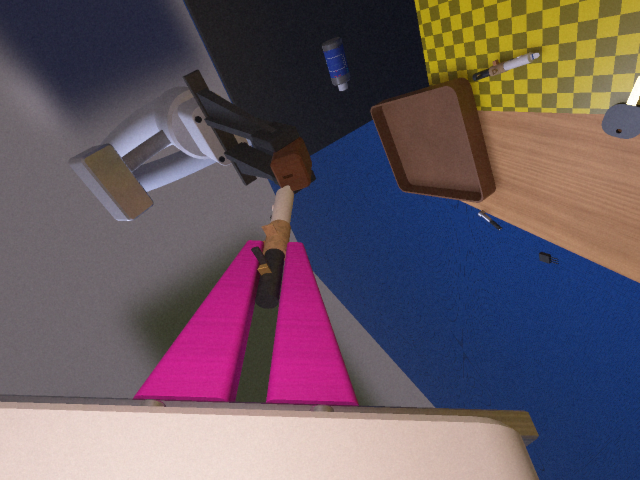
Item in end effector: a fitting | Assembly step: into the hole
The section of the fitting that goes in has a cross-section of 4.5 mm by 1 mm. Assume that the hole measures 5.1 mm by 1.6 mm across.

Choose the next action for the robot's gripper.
It's lined up and straight, so push it straight in.
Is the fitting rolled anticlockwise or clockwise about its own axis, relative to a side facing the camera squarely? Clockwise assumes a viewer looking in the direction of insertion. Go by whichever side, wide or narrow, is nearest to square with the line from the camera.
Anticlockwise
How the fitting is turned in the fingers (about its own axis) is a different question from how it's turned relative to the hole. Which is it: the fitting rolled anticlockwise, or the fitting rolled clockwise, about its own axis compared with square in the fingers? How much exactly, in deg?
Unclear from this view: somewhere between 2 degrees anticlockwise and 32 degrees anticlockwise. A closer look or another angle would help.
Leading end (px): [286, 186]
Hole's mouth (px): [287, 176]
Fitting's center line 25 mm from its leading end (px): [281, 217]
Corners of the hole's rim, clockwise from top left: [282, 176], [292, 173], [293, 176], [283, 179]
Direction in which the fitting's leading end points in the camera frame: [0.01, -0.66, 0.75]
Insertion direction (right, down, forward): [0.01, -0.66, 0.75]
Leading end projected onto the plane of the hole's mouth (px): [288, 177]
